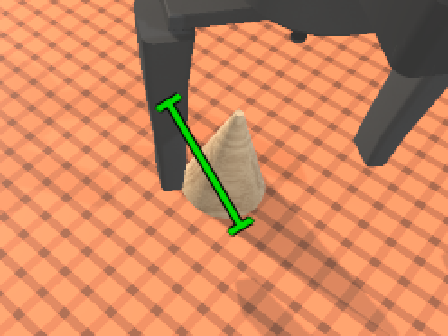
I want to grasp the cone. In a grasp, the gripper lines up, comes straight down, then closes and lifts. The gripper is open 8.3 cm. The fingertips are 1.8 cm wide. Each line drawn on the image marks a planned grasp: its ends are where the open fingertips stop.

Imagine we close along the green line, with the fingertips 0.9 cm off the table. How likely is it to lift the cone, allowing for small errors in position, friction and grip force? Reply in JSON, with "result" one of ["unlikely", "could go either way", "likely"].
{"result": "likely"}
